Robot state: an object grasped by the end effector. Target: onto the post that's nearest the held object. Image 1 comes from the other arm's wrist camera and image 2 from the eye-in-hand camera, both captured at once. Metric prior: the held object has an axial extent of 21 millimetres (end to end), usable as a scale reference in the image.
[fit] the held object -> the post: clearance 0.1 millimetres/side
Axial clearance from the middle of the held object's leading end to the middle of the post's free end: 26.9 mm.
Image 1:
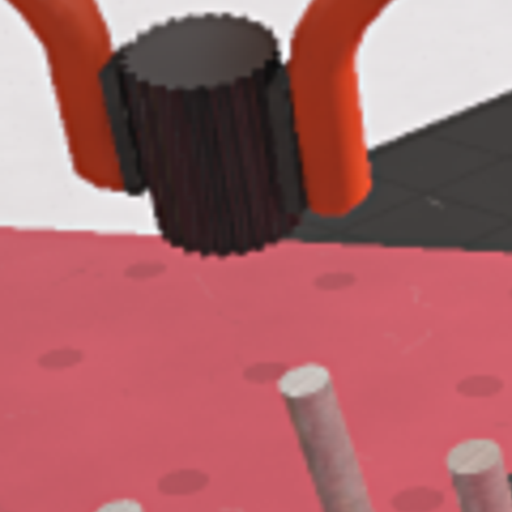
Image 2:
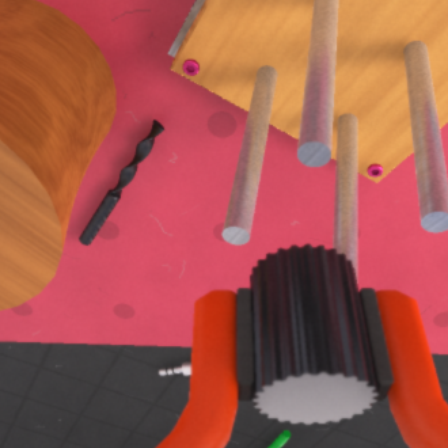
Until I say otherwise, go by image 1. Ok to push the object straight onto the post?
No. Swing the object's rear end 7.6 degrees to the left and 4.5 degrees away from the viewer, pivoting on its leading end. Move the object 2 mm to the right and 3 mm away from the viewer. Then push it straight on.
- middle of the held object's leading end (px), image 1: x=230, y=216
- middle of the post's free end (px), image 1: x=303, y=380
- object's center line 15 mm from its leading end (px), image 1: x=209, y=102
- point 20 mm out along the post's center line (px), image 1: x=259, y=248
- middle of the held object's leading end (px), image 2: x=301, y=276
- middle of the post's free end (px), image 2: x=314, y=154
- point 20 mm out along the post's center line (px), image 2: x=308, y=232
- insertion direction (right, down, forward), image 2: [0.15, -0.74, 0.66]
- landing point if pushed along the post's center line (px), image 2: x=310, y=167
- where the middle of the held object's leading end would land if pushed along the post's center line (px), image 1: x=293, y=397
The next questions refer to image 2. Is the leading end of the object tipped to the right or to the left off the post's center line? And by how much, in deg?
8.8 degrees left
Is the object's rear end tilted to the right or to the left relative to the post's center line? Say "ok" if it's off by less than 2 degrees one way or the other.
right
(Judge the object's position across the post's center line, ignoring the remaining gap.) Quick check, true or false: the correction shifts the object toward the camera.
True
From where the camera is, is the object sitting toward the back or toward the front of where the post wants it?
back
